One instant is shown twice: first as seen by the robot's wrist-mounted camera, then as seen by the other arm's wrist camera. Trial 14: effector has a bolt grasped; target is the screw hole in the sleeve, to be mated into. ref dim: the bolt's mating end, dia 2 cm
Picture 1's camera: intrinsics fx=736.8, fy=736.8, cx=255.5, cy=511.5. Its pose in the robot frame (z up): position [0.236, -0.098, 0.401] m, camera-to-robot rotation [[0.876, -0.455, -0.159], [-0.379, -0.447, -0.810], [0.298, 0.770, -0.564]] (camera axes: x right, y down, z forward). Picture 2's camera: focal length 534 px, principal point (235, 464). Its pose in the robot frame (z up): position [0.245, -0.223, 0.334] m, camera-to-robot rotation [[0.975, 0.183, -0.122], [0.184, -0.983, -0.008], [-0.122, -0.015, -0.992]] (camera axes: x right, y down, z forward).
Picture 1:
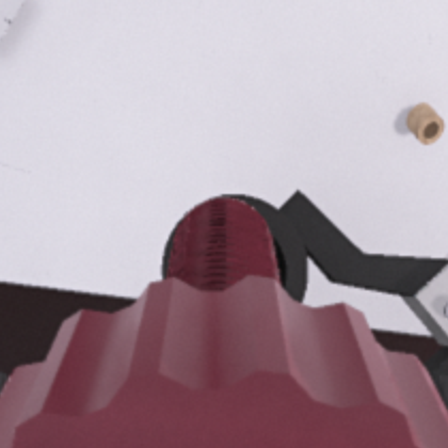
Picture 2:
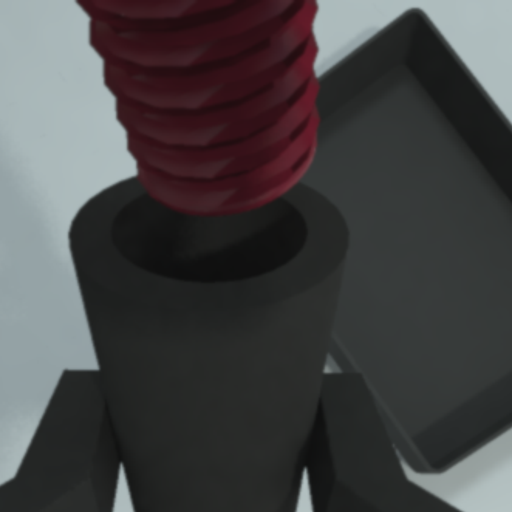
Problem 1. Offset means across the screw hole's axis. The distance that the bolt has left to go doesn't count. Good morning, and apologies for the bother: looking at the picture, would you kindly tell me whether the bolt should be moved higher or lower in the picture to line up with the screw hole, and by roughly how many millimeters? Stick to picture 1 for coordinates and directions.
Lower, by 5 mm
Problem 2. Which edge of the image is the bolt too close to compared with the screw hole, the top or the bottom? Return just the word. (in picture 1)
top
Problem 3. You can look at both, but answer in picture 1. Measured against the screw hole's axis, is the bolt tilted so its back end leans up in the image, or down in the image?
Down
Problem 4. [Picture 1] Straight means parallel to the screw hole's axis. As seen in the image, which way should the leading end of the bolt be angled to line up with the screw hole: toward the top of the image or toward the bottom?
bottom
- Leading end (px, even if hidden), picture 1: (223, 247)
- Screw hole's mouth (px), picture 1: (235, 273)
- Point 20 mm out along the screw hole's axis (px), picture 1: (232, 276)
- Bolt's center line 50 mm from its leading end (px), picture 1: (223, 353)
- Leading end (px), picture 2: (226, 154)
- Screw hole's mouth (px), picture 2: (209, 226)
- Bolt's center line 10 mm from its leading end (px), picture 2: (208, 53)
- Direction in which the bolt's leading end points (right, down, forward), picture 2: [0.15, 0.40, 0.90]
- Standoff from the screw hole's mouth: 5 mm
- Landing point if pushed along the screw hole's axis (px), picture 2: (226, 203)
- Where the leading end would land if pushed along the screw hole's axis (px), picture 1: (224, 247)
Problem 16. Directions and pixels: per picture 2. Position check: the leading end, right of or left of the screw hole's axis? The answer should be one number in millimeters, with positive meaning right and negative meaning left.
2
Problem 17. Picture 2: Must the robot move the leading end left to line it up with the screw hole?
Yes
